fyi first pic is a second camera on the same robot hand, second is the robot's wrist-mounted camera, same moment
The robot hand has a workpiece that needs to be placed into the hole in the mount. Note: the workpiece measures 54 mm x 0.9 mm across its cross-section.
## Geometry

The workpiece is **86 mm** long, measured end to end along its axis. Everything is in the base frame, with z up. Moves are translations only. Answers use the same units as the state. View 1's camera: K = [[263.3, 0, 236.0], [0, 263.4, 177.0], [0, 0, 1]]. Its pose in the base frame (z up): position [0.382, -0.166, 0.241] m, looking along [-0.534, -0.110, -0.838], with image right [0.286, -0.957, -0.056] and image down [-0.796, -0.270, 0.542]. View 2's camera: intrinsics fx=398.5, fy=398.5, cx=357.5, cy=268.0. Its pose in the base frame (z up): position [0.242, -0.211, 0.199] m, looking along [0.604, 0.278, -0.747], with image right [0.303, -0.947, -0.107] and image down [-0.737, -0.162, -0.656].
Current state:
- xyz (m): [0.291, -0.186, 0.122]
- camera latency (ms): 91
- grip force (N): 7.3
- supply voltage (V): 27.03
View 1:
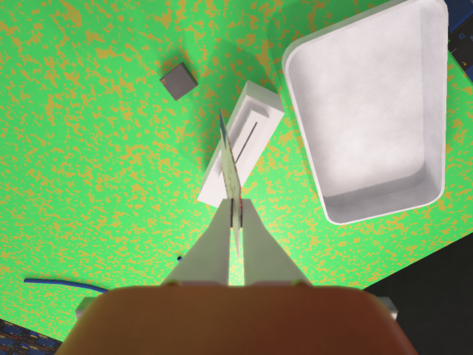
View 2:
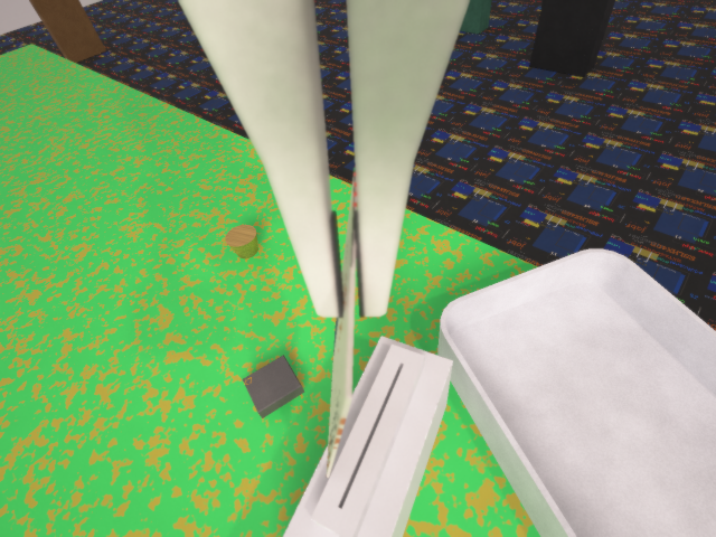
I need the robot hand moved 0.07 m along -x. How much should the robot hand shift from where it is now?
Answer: [-0.070, 0.000, 0.000]
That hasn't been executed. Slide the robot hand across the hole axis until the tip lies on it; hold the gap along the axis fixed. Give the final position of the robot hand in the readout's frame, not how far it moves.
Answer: [0.285, -0.204, 0.122]
